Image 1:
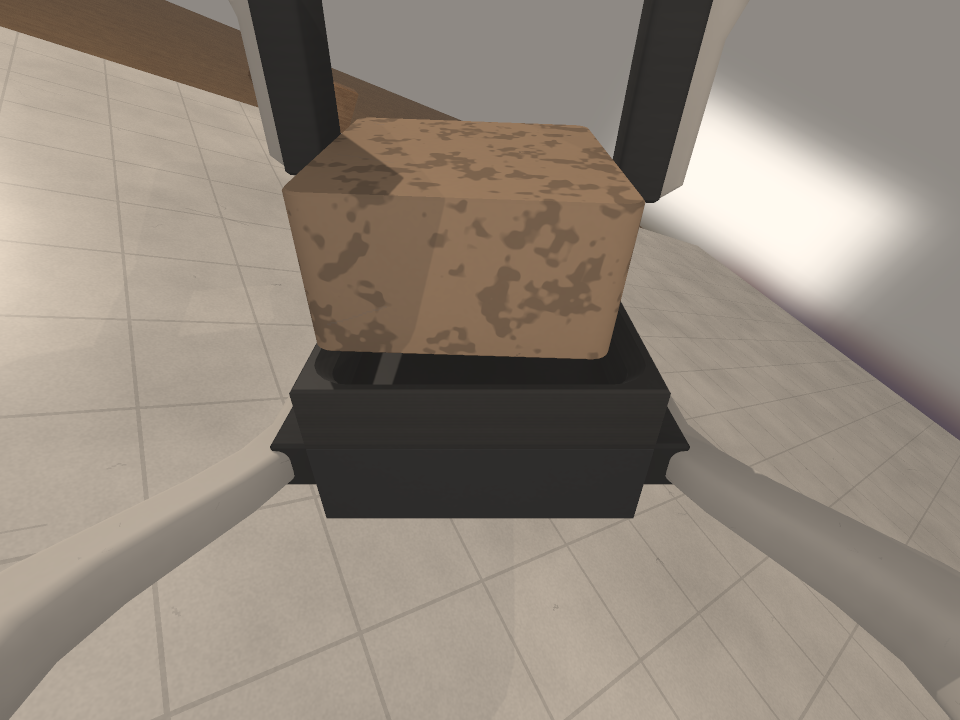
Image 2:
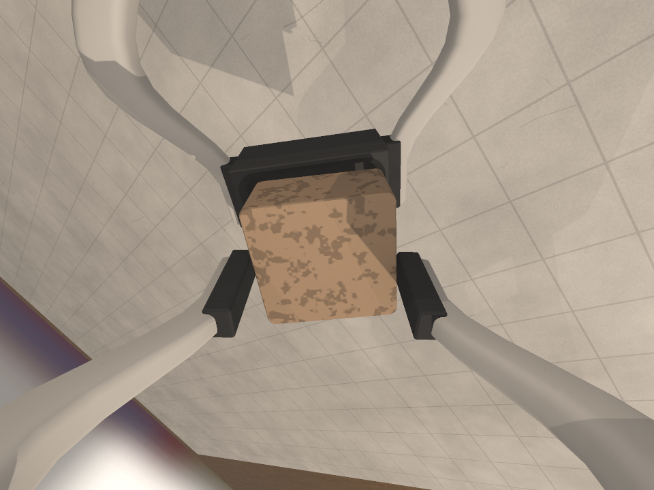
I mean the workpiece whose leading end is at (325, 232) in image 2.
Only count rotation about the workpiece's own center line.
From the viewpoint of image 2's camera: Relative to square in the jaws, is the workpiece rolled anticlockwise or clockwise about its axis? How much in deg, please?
7° anticlockwise

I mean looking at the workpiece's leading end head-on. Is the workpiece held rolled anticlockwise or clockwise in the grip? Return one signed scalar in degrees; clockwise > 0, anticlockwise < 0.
+7
